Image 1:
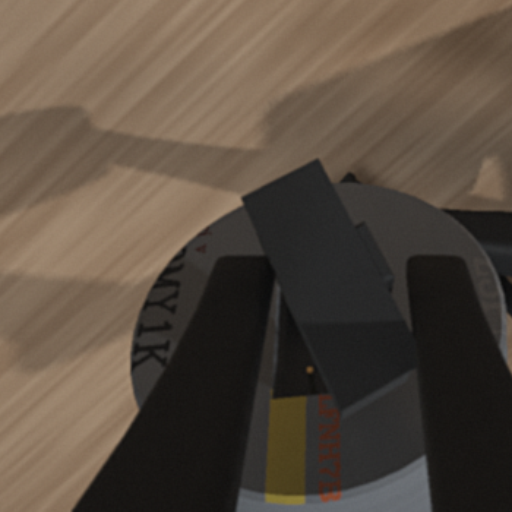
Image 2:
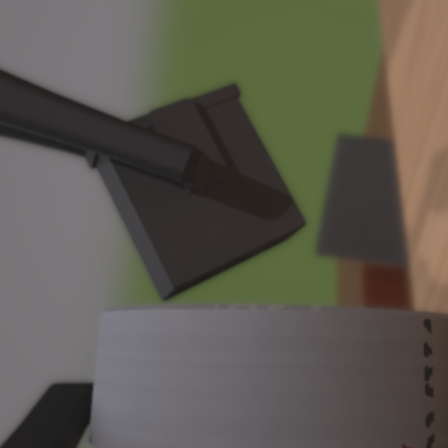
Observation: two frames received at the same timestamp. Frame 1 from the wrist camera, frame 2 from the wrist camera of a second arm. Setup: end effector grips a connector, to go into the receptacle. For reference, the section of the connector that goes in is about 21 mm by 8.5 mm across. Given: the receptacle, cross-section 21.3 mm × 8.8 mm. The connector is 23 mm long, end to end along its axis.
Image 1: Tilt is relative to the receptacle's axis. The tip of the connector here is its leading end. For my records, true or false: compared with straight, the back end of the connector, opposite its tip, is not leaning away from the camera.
True
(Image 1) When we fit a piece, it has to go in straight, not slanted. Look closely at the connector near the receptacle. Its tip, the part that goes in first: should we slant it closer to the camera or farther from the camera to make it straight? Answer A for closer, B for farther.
A
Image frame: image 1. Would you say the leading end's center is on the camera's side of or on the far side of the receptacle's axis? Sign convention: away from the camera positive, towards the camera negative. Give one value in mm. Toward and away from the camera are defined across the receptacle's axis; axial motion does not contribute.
-5.7
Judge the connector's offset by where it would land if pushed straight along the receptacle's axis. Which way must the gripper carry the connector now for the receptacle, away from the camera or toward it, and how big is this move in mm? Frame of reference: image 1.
Away from the camera, 5.7 mm.
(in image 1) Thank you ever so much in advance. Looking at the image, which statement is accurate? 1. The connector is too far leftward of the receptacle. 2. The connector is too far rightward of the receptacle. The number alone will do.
2
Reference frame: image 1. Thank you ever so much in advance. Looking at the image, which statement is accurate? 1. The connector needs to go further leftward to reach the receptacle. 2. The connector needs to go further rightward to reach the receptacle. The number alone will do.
1
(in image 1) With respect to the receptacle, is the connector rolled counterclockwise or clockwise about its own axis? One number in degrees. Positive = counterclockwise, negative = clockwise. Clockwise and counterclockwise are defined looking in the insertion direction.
25
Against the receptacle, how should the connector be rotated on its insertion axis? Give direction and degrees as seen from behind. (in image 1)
Clockwise 25°
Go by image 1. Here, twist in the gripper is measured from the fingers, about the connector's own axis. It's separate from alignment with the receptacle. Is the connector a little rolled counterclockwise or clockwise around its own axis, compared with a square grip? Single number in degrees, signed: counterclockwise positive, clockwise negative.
28
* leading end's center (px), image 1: (332, 317)
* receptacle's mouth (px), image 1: (308, 321)
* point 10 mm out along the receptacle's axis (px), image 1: (298, 268)
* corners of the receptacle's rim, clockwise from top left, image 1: (278, 262), (340, 256), (344, 392), (271, 399)
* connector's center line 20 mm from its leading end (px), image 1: (329, 282)
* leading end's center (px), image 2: (236, 263)
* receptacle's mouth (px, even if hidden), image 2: (274, 315)
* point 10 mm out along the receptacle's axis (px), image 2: (276, 244)
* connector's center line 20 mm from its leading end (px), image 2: (171, 139)
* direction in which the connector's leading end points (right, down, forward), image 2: [0.48, 0.86, -0.19]
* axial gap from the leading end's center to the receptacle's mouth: 6.8 mm
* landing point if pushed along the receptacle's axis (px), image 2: (234, 313)
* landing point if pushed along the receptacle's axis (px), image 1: (338, 353)
